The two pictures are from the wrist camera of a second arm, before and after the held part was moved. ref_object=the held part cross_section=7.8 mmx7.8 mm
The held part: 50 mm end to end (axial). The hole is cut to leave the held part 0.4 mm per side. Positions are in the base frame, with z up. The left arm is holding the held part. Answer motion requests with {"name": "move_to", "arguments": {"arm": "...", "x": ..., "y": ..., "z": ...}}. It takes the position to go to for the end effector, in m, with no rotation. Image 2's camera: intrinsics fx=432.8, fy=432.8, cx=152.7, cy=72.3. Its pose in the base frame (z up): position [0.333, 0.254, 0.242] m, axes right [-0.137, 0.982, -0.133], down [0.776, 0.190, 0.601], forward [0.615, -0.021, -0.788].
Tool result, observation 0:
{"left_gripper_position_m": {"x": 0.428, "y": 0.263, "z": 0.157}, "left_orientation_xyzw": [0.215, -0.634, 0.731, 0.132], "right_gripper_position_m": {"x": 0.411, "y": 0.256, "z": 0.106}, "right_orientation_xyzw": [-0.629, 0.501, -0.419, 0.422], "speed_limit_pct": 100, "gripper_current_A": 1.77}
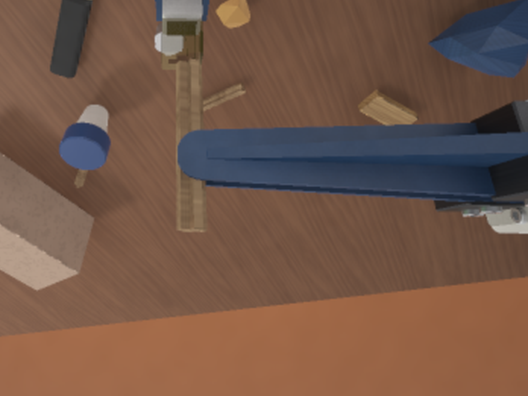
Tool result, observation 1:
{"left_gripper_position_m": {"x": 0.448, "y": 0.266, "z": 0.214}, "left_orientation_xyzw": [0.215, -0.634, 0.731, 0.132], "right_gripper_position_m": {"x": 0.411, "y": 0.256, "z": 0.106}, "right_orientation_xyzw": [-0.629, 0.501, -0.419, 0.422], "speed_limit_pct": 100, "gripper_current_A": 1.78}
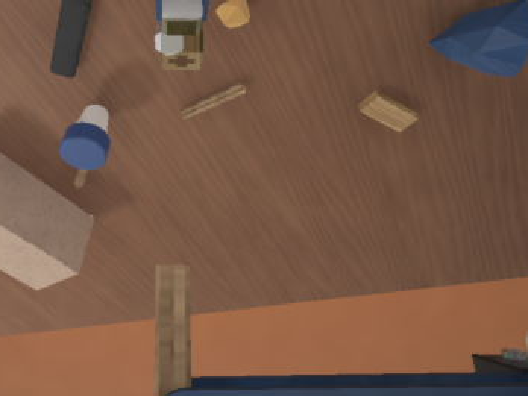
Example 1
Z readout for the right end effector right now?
0.106 m
